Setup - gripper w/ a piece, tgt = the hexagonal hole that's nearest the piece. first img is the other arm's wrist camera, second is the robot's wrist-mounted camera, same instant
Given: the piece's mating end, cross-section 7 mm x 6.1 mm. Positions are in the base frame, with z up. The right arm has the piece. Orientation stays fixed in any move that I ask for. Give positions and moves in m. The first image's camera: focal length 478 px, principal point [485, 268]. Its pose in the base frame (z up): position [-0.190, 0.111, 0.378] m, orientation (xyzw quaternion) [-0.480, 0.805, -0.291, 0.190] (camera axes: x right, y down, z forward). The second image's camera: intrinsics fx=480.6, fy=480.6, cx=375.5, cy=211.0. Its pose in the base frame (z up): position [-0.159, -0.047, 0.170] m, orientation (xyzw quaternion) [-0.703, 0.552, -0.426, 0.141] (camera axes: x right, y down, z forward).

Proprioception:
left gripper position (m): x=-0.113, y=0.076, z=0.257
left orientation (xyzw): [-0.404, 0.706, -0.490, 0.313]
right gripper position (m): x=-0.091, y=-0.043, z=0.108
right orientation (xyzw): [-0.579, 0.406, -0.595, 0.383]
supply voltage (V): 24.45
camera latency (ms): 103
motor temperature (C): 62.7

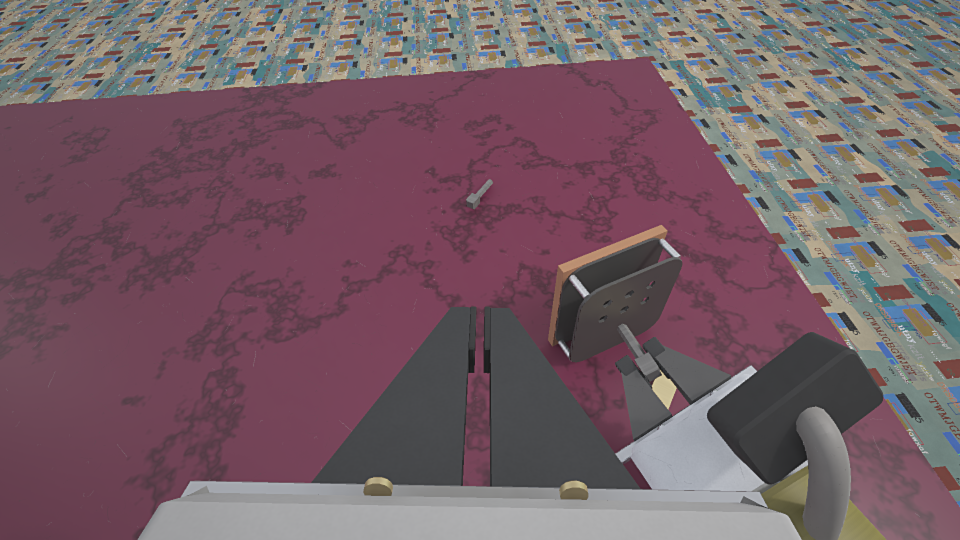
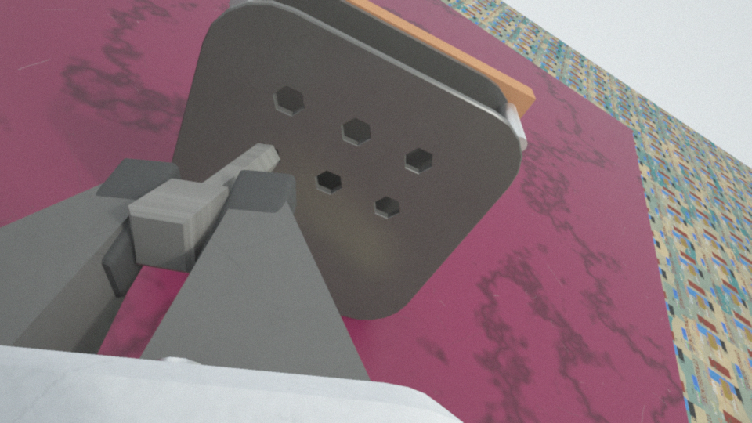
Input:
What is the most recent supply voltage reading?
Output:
24.45 V
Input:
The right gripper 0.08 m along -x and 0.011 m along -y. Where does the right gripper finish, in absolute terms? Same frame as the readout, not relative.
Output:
x=-0.171, y=-0.054, z=0.108
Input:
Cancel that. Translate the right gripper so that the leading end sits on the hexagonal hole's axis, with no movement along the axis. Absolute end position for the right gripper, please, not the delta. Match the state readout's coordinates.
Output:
x=-0.091, y=-0.043, z=0.113
